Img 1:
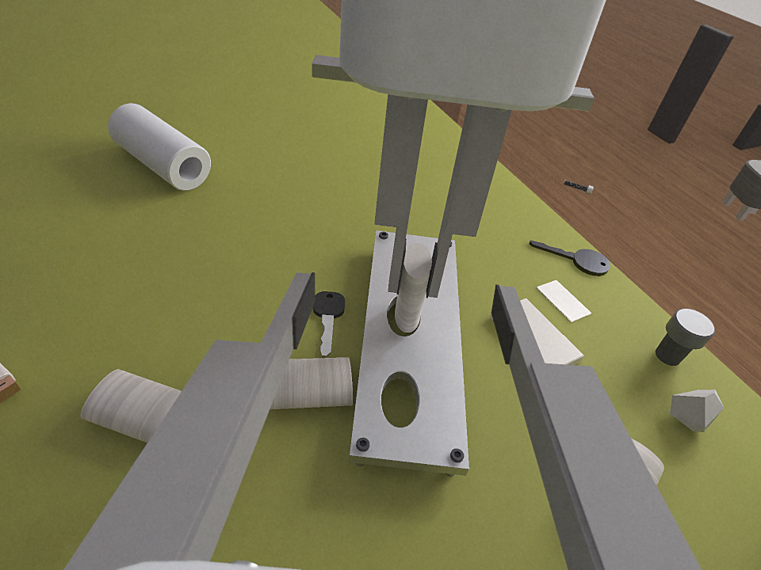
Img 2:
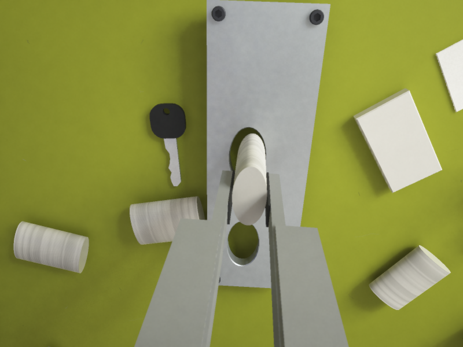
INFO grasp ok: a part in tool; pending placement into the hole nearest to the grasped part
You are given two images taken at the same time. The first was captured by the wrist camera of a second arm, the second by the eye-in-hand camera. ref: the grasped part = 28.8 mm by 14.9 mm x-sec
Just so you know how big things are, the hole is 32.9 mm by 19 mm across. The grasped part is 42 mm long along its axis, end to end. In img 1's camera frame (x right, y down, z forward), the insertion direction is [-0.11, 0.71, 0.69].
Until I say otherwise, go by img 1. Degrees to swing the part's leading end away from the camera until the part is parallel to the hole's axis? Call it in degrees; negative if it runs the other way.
0
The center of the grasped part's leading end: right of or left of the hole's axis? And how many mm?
right, 2.1 mm
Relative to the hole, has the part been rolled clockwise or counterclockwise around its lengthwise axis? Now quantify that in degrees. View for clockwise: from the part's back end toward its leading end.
clockwise, 1 degree
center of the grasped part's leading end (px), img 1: (407, 313)
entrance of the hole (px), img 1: (403, 314)
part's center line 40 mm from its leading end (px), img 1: (417, 262)
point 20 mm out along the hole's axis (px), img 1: (408, 289)
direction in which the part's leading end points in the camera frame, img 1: [-0.09, 0.72, 0.69]
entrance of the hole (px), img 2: (247, 157)
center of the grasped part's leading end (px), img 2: (251, 159)
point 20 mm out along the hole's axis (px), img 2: (247, 173)
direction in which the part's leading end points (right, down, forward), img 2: [0.06, -0.43, 0.90]
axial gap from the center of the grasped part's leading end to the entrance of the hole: 1.2 mm
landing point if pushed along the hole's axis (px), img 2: (251, 158)
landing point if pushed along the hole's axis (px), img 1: (407, 315)
